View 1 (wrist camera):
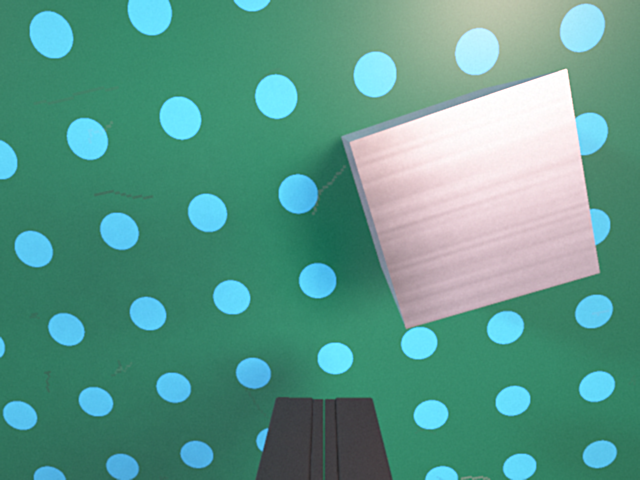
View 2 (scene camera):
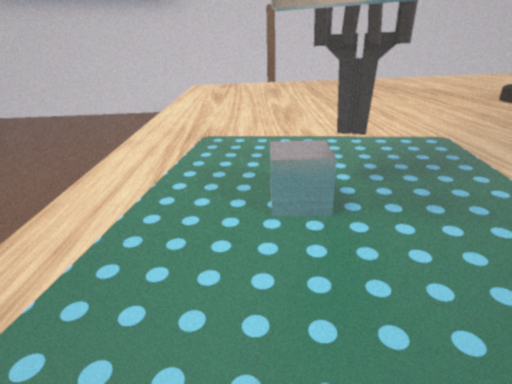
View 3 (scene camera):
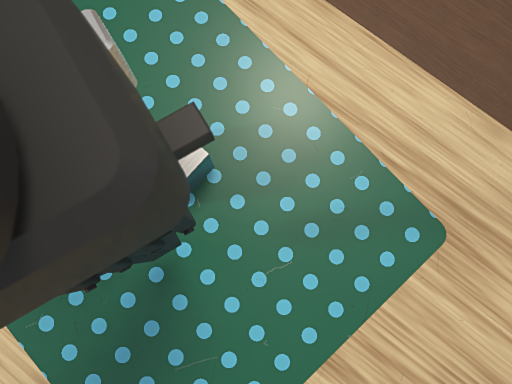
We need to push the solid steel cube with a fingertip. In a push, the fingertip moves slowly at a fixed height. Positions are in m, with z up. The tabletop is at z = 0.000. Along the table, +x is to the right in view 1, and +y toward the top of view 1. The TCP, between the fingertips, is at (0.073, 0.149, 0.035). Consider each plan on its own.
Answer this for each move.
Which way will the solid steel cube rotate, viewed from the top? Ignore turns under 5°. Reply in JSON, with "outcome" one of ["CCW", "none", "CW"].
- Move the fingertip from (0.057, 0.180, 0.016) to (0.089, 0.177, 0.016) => {"outcome": "CCW"}
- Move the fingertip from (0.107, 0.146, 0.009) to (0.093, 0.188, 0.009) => {"outcome": "CW"}
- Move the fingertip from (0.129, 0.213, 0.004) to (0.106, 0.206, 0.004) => {"outcome": "CCW"}
